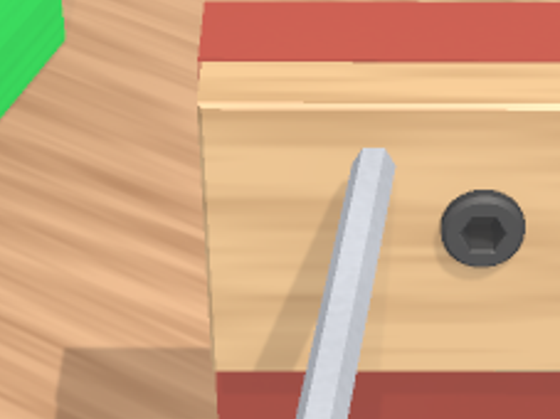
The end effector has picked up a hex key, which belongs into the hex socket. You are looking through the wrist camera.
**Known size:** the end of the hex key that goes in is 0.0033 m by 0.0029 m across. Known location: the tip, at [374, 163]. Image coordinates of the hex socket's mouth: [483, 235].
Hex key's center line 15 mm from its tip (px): [350, 276]
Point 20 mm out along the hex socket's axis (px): [497, 389]
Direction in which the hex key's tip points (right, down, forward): [0.10, -0.67, 0.73]
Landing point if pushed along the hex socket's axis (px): [374, 154]
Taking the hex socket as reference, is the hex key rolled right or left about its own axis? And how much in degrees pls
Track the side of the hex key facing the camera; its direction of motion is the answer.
1° left
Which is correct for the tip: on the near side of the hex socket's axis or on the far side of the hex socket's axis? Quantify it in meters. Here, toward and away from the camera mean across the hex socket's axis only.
0.0079 m to the near side
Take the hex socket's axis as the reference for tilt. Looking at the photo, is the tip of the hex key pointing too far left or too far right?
It's pointing too far right.
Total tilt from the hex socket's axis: 7°
